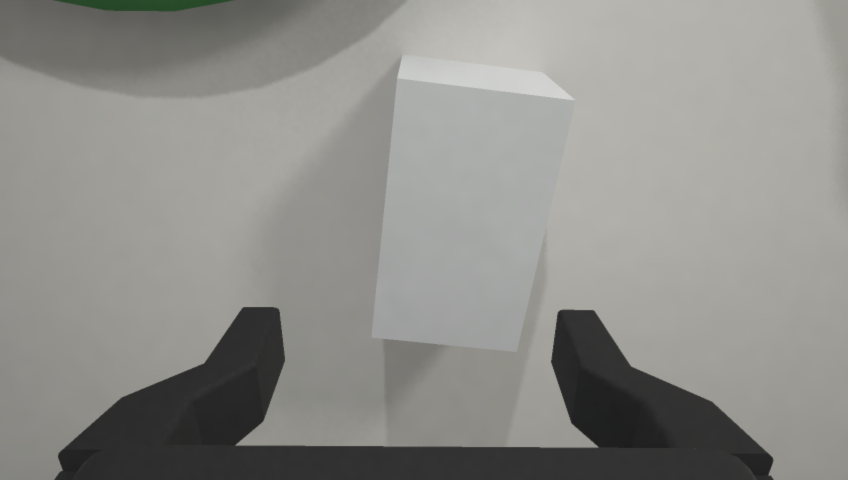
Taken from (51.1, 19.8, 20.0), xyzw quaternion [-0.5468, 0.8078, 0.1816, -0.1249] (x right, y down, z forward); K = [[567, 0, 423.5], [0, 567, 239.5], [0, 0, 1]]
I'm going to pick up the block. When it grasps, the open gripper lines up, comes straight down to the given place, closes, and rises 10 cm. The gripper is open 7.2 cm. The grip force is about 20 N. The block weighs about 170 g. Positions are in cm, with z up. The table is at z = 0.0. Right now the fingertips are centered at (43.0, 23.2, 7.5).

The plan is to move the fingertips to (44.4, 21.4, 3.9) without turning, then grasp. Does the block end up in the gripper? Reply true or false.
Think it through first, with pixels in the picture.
Open fingertips: (339, 214) and (572, 216)
Their height above the table: 3.9 cm
Way in: clear.
The fingers overlap it by 0.8 cm from their tips.
Width at the pads: 4.9 cm
Once gripped, the pads press on it about 5° from head-on.
Weight: about 170 g
Center of mass: (459, 201), 0.2 cm horizontally from the middle of where it's gripped
The pads can hold that.
Answer: true

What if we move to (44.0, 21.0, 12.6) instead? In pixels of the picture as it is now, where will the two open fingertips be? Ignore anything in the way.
(305, 423) and (724, 426)

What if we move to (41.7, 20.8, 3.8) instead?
(389, 276) and (610, 278)

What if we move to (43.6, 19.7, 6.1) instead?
(394, 247) and (656, 250)

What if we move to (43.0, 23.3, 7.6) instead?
(277, 338) and (549, 340)
